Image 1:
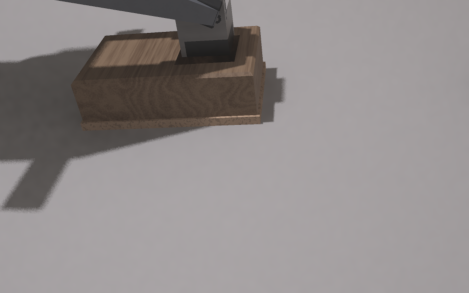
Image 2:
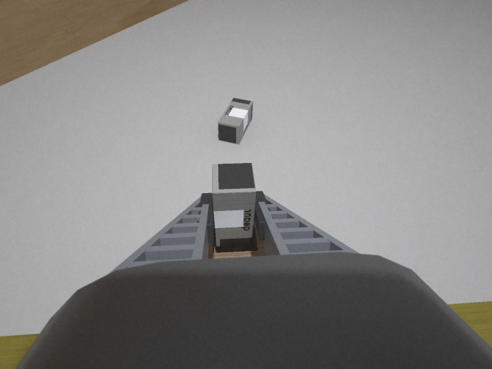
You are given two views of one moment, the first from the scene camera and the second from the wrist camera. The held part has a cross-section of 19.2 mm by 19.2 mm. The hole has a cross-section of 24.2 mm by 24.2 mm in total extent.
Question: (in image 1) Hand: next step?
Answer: It's lined up and straight, so slide it straight in.
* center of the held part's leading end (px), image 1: [209, 45]
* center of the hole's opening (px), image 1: [208, 49]
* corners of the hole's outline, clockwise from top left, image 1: [184, 38], [239, 35], [234, 61], [173, 65]
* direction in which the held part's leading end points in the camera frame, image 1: [0.10, 0.80, 0.59]
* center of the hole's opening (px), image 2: [234, 233]
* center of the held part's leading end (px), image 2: [233, 231]
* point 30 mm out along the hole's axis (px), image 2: [234, 198]
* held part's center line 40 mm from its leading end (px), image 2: [233, 180]
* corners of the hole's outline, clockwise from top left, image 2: [212, 217], [253, 215], [257, 250], [212, 253]
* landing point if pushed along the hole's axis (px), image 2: [233, 232]
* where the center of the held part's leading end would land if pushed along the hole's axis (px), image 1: [209, 48]
